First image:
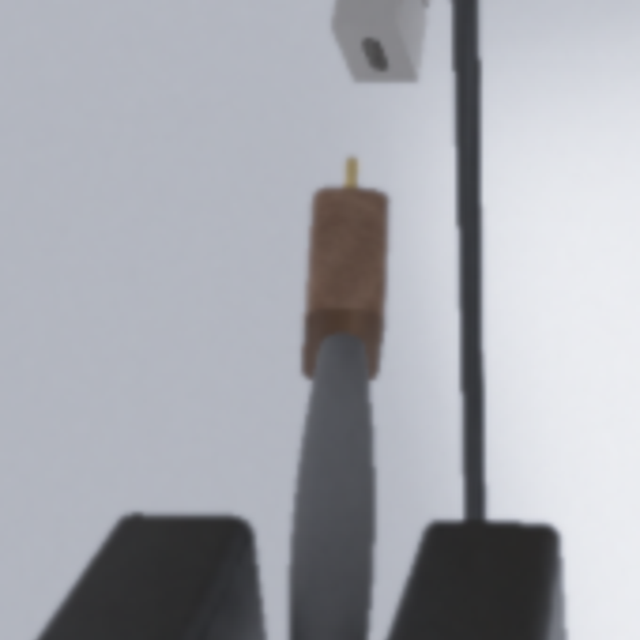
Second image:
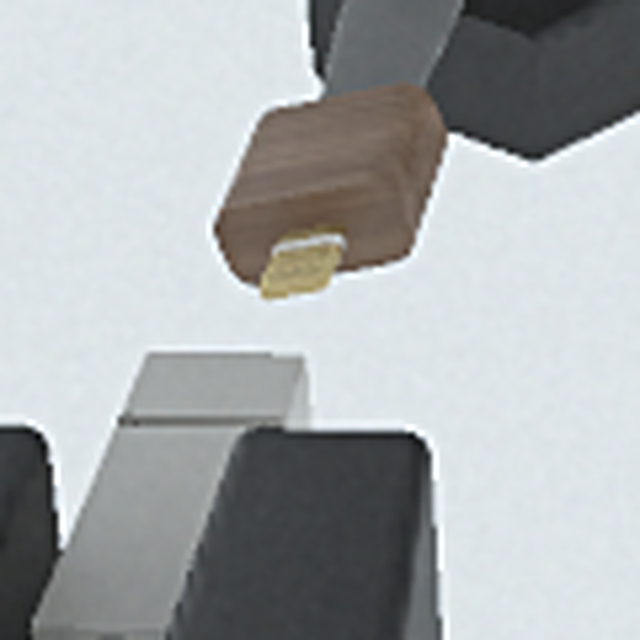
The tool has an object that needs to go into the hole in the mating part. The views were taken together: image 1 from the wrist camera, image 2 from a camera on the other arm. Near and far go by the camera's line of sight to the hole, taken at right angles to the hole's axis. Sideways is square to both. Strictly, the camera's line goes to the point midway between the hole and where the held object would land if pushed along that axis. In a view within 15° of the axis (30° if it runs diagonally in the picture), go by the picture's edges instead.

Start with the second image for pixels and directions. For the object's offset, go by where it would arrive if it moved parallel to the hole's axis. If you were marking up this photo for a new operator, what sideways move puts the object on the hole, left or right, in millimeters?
Left, 1.2 mm
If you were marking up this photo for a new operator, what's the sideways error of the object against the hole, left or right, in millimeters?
Right, 1.2 mm
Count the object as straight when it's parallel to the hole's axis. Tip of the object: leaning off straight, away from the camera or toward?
Away
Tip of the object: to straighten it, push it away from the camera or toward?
Toward
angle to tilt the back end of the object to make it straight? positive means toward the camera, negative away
-7°
